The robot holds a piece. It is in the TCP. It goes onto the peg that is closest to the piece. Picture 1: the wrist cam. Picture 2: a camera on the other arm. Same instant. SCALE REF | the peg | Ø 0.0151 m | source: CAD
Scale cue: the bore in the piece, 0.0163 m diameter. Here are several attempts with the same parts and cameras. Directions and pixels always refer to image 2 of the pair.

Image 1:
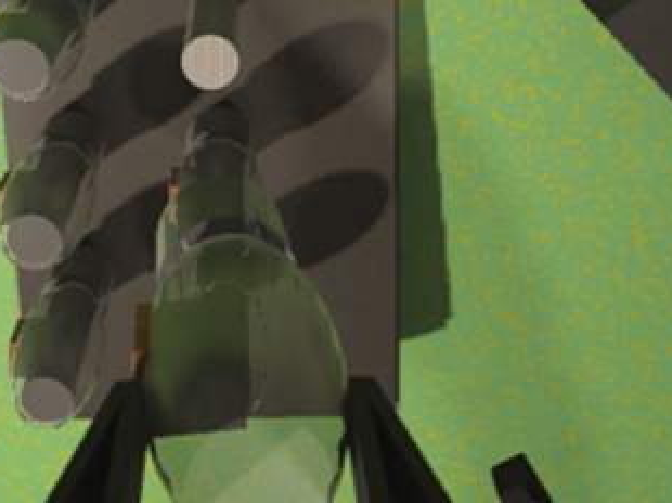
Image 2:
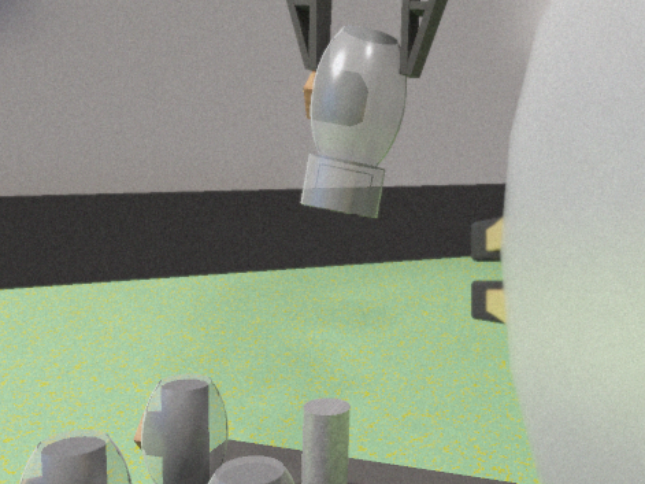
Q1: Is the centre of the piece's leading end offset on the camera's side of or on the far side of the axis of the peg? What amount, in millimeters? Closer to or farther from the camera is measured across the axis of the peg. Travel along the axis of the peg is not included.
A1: 5.6 mm to the camera's side

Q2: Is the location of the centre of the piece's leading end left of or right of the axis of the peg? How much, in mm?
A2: 1.9 mm right

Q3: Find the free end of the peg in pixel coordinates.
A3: (327, 406)

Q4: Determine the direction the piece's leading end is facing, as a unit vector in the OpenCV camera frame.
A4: [-0.19, 0.98, 0.08]

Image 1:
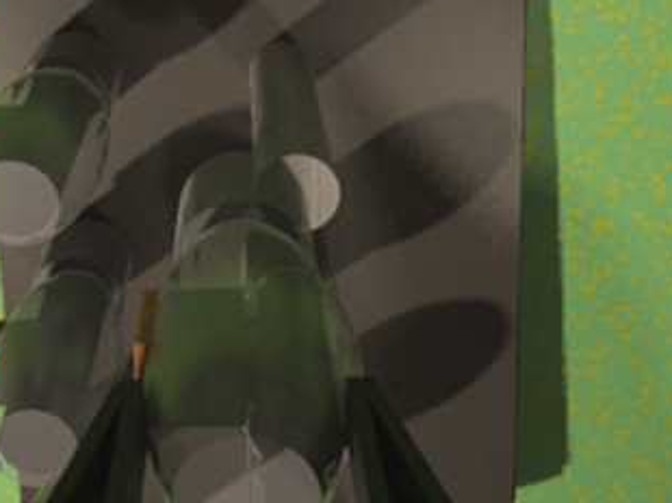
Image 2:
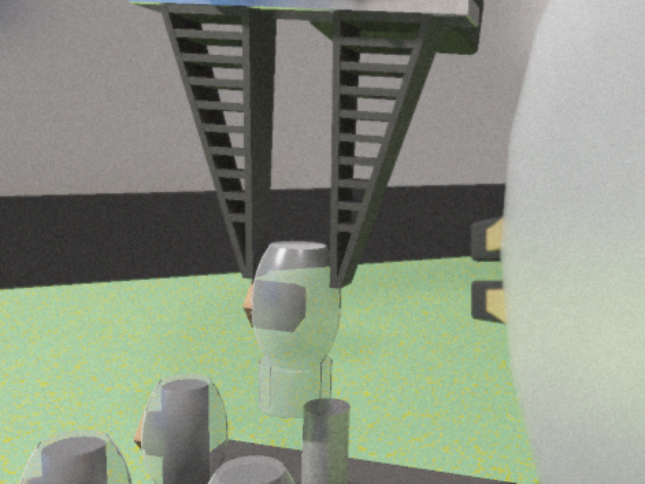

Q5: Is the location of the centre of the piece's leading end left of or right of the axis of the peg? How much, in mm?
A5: 10.1 mm left

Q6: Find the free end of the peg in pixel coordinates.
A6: (327, 406)

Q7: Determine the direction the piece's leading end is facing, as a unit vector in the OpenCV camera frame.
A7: [-0.07, 0.98, 0.19]

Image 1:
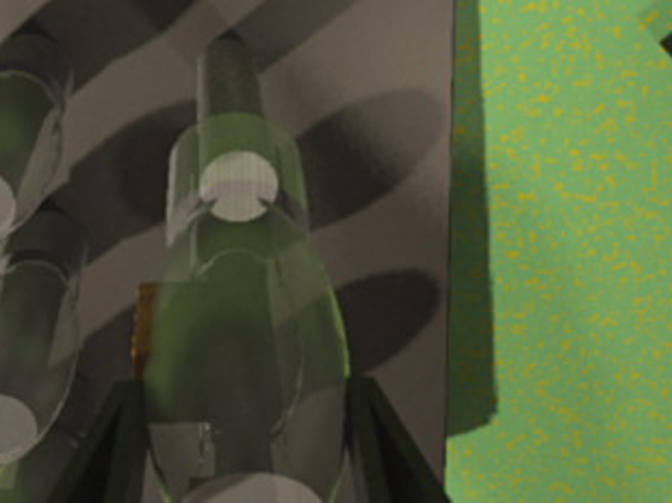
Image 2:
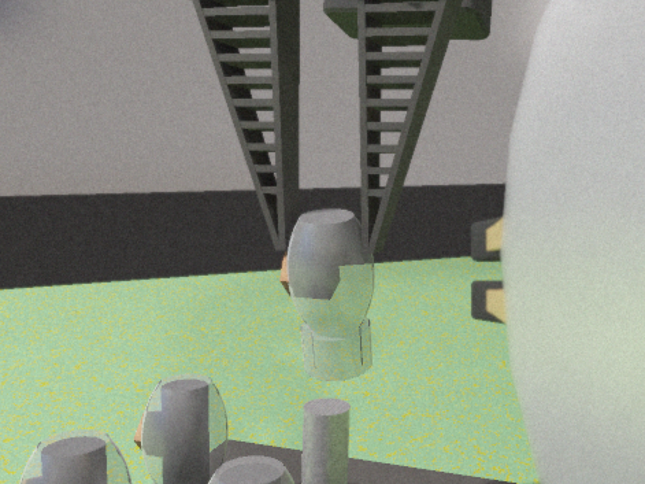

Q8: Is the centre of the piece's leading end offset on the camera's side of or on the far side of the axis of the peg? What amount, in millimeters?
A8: 11.4 mm to the far side

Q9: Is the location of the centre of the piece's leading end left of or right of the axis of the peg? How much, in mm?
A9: 3.5 mm right

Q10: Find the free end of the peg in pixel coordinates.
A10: (327, 406)

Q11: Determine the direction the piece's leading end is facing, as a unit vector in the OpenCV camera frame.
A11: [0.00, 0.93, 0.37]

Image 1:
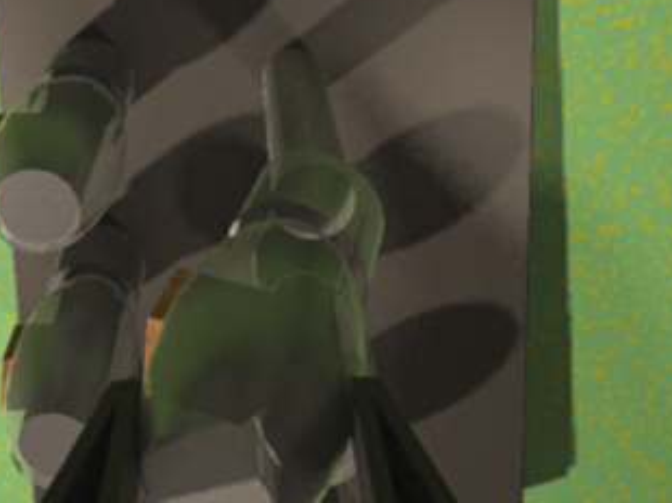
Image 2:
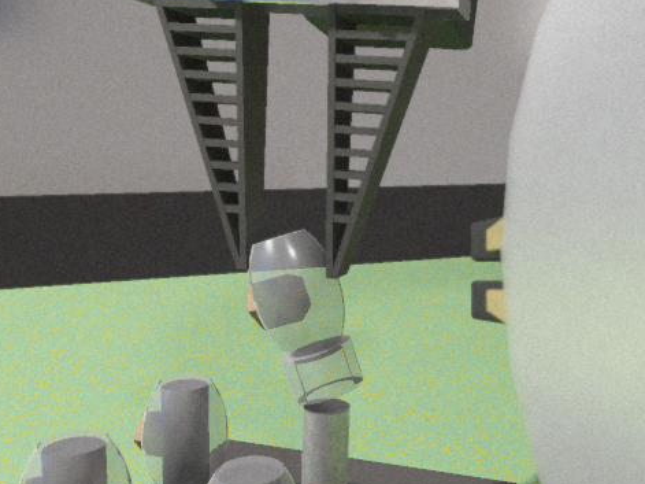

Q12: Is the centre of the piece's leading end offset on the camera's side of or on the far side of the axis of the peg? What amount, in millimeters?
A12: 1.6 mm to the far side

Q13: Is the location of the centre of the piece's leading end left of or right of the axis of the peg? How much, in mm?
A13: 1.0 mm right

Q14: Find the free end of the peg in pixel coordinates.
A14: (327, 406)

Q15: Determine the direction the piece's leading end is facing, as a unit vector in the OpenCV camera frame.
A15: [0.28, 0.95, 0.16]

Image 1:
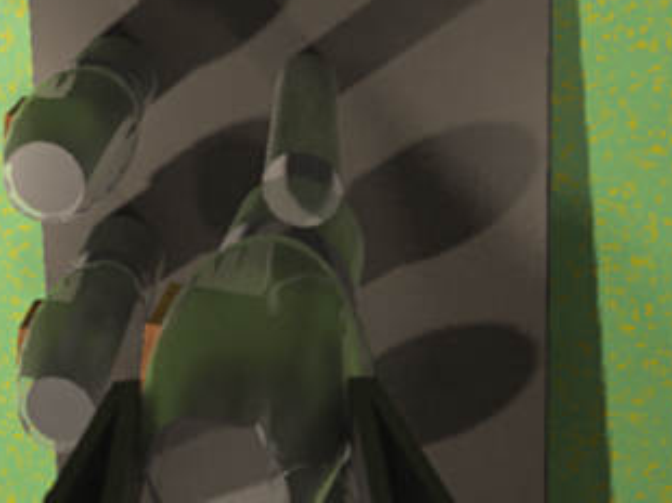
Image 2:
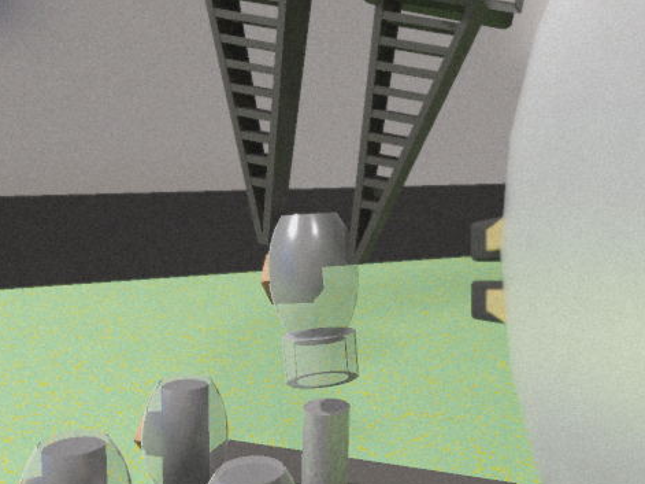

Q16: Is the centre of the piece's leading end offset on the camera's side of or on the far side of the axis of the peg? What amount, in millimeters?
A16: 3.1 mm to the camera's side

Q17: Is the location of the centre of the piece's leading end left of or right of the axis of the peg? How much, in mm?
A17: 1.5 mm left

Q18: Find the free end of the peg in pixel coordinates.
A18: (327, 406)

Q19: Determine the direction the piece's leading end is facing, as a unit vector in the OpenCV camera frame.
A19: [0.06, 0.99, 0.10]
